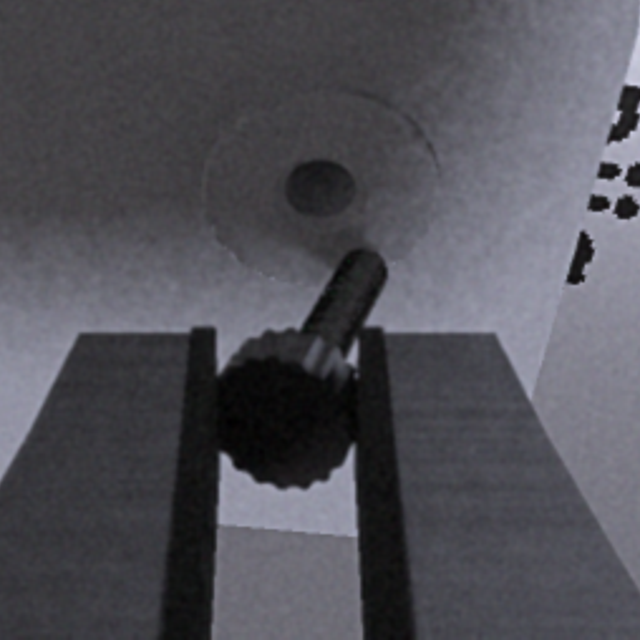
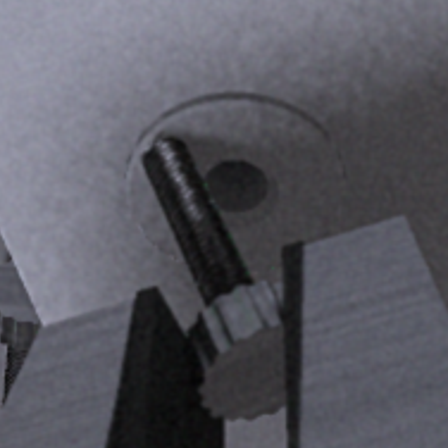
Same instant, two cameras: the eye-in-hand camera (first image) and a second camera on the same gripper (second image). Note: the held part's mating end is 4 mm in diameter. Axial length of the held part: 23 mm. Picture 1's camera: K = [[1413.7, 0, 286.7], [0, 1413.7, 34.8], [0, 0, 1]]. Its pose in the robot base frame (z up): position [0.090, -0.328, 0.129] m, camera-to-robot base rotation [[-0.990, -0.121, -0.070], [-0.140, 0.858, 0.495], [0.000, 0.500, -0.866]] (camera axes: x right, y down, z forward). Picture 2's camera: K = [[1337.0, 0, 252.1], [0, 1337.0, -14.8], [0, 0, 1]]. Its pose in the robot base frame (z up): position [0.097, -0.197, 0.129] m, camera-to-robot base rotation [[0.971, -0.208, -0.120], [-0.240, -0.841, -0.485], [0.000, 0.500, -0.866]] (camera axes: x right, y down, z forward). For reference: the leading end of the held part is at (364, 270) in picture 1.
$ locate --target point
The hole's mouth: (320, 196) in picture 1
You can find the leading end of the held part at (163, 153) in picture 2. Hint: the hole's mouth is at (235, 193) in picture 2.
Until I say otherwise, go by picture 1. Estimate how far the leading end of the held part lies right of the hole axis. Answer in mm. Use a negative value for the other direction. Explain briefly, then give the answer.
Leading end at (364, 270), hole at (320, 196)
Gap along the axis ≈ 0.8 mm
Pushed straight in, it lands at (364, 263)
Its miss has a component of 40.2 px right
Scale that way ≈ 12.93 px/mm
Offset = 40.2 / 12.93 = 3.1 mm
Final answer: 3.1

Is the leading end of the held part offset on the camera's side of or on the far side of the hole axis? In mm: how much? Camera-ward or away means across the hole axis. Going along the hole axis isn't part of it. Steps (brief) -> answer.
Picture 1: leading end at (364, 270), hole at (320, 196)
Picture 2: leading end at (163, 153), hole at (235, 193)
Let g be the gap along the axis, d the offset away from picture 1's camera, and s the offset to the right in picture 1
s ≈ 3.1 mm
In picture 1 it looks 5.8 mm out along the axis: 0.6 g + 0.8 d - 0.02 s = 5.8
In picture 2 it looks -3.1 mm out along the axis: 0.63 g - 0.7 d + 0.35 s = -3.1
Solving: g = 0.8 mm, d = 6.7 mm
Final answer: 6.7 mm to the far side

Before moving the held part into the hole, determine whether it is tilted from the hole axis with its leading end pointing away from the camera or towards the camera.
away

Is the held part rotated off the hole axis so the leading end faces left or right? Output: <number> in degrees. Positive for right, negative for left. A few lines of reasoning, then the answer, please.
Leading end at (364, 270)
20 mm back along its center line: (290, 400)
If it were straight, that would be at (379, 465)
The difference has a component of 84.4 px left
At about 15.29 px/mm, that's 84.4 / 15.29 = 5.5 mm
Its rear end leans asin(5.5 / 20) = 16° that way, so its leading end points right
Final answer: 16

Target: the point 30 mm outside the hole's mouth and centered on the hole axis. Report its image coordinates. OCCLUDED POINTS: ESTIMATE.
(330, 506)

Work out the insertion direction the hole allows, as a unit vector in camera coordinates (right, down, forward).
[0.00, -0.50, 0.87]

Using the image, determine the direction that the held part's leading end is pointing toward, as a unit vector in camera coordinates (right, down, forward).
[0.29, -0.27, 0.92]

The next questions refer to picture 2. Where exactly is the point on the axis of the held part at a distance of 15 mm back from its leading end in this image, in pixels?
(227, 288)

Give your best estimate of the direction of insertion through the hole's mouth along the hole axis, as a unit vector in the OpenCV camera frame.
[0.00, -0.50, 0.87]

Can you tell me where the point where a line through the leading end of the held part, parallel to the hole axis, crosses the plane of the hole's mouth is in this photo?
(164, 147)
